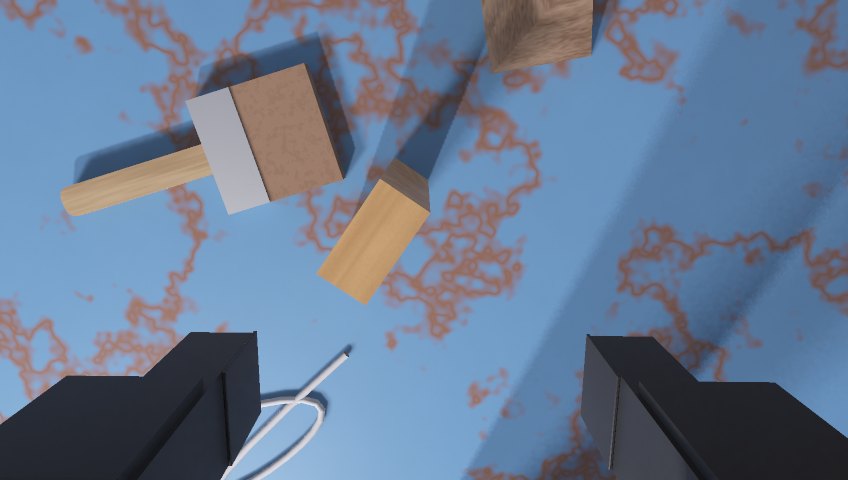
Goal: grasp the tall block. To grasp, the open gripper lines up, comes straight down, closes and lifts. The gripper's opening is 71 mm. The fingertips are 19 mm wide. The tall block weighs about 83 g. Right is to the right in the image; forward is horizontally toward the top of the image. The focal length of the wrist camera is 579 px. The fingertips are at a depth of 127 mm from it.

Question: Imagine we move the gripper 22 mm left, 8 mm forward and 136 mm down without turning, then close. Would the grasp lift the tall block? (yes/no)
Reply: yes
